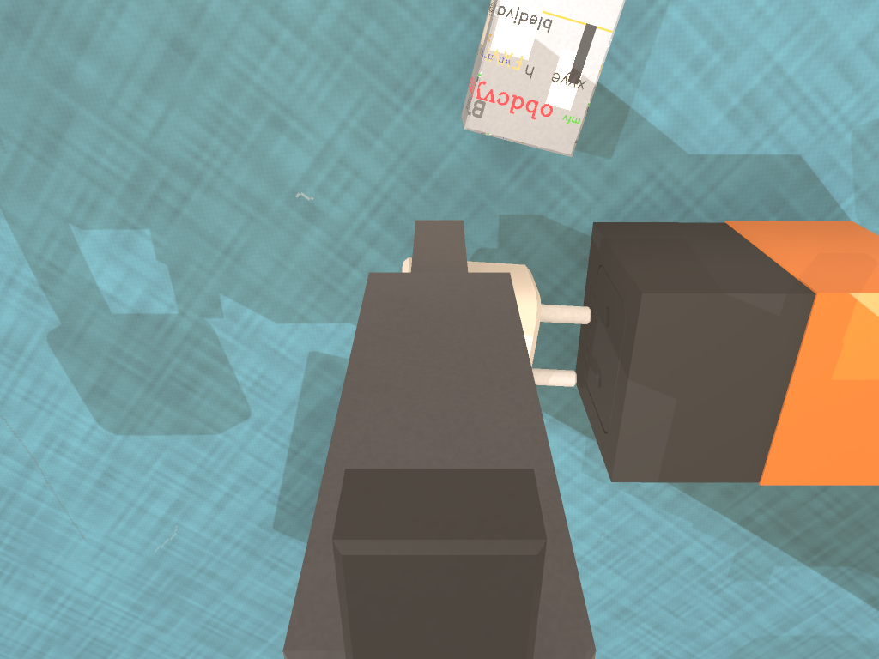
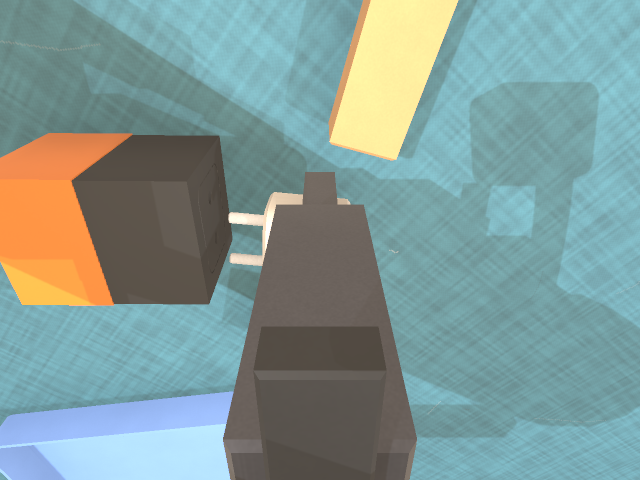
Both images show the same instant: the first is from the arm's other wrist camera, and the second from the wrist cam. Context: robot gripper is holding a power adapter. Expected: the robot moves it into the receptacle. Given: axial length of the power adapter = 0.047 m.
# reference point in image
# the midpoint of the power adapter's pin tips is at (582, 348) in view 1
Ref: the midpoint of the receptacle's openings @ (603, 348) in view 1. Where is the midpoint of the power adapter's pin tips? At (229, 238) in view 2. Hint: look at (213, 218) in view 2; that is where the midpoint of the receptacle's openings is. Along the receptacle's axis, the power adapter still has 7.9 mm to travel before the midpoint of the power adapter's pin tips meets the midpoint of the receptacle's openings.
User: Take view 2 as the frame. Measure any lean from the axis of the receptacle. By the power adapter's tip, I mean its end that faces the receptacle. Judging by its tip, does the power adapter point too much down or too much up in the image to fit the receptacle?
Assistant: up

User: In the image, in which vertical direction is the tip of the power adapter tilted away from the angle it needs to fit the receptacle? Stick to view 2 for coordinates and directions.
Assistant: Up

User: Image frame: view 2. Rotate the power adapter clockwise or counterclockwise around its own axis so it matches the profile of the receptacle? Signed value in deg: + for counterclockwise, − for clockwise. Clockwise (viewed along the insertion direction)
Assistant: 2

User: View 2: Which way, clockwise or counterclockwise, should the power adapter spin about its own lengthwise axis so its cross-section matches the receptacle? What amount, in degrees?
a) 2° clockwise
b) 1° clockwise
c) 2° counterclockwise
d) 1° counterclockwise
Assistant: c

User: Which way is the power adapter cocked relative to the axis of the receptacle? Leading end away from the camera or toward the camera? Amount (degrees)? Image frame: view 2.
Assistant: 0°

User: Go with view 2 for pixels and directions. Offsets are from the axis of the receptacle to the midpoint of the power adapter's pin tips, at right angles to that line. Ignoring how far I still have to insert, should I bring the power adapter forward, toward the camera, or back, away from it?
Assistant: I should bring it back.

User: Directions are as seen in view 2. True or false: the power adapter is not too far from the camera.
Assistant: True

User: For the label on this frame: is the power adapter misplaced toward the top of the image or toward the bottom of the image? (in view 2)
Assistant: Bottom

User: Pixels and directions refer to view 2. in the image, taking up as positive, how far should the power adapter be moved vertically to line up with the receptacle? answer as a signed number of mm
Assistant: +8.3 mm

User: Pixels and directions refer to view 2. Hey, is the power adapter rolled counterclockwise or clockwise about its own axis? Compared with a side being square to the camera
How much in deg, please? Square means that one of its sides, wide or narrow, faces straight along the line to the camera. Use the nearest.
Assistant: counterclockwise, 30°

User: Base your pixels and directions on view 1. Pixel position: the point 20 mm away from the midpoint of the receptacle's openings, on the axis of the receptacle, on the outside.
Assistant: (529, 347)

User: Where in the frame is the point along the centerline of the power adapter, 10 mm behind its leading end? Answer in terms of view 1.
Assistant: (543, 346)

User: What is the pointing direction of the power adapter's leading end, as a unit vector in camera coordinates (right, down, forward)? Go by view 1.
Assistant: [1.00, 0.05, 0.08]

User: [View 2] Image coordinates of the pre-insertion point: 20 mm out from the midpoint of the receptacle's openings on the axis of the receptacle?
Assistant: (261, 218)

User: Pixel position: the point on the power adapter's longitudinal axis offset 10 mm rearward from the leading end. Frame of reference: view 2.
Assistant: (254, 240)

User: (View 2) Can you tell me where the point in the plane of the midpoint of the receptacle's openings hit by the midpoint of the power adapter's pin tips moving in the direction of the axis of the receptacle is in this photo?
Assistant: (210, 238)

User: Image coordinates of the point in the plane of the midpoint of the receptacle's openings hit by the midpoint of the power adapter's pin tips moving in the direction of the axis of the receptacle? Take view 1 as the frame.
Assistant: (612, 348)

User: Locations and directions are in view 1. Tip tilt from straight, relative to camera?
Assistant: 4° away from the camera.

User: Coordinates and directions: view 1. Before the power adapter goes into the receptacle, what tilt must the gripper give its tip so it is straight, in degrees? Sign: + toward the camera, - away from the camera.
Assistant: +4°
